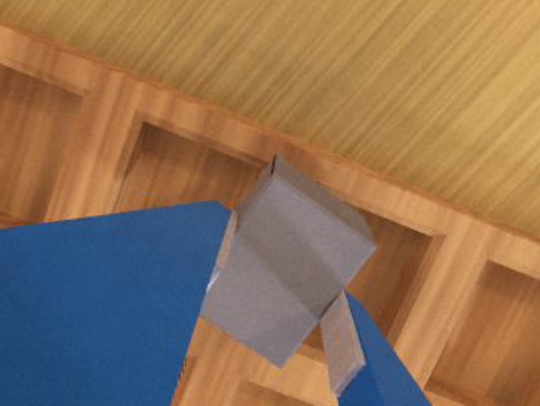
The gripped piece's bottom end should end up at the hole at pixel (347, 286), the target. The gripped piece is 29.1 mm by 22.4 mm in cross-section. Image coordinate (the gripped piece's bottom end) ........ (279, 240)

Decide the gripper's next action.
Twist the gripped piece 14° anticlockwise, as seen from its back end. Move the gripped piece 15.0 mm to the right and 11.4 mm toward the bottom of the picture. Then push it straight in.
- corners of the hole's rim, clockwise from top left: (320, 193), (435, 239), (372, 373), (262, 331)
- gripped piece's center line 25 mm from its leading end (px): (277, 275)
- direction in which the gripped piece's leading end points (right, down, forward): [0.01, -0.29, 0.96]
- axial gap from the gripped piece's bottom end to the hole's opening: 4.9 mm
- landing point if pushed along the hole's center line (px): (279, 235)
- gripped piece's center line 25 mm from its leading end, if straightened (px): (279, 271)
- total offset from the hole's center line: 18.8 mm
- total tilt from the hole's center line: 2°
